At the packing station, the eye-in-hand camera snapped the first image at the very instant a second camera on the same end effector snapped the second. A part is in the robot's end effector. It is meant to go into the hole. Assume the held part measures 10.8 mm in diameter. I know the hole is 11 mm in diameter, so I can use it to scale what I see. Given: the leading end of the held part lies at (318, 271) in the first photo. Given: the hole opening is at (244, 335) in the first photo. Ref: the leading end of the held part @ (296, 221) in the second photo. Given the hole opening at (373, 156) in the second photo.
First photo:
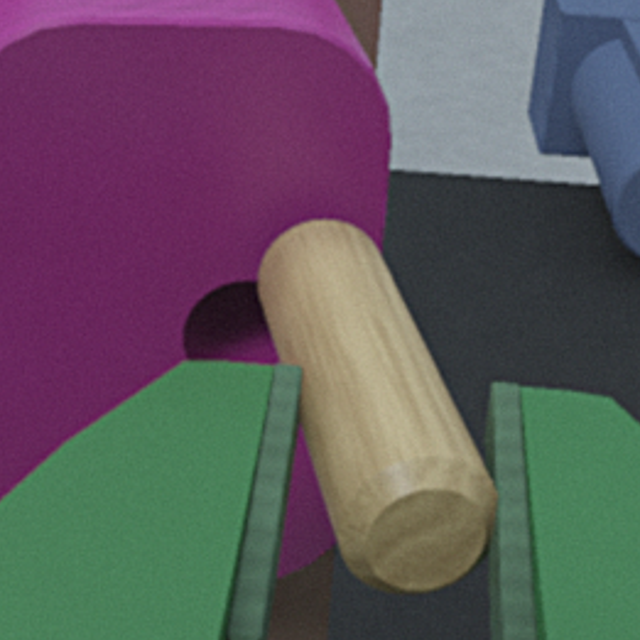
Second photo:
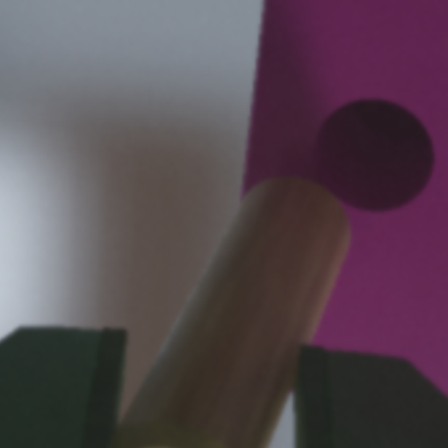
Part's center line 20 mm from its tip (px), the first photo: (363, 384)
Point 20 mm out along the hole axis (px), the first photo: (277, 461)
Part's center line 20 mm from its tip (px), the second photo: (242, 336)
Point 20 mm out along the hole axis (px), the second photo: (329, 258)
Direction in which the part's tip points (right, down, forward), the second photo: [0.28, -0.57, 0.77]
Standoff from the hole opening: 1.7 mm
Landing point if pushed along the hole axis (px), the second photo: (300, 213)
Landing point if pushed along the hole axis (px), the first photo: (314, 262)
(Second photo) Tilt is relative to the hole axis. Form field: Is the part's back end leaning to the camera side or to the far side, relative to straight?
The back end leans 2° to the far side.
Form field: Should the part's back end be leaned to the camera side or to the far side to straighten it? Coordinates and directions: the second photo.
The back end should be leaned 2° to the camera side.
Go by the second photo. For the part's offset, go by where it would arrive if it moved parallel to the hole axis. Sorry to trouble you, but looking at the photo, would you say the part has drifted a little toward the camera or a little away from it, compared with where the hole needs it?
away
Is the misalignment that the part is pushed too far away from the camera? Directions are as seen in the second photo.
Yes
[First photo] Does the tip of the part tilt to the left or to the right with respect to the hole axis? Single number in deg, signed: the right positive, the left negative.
-1
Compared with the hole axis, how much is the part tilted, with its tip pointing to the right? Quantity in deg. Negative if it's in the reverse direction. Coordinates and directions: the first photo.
-1
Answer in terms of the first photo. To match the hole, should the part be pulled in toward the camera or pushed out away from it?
Pushed out
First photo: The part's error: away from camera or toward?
Toward the camera.
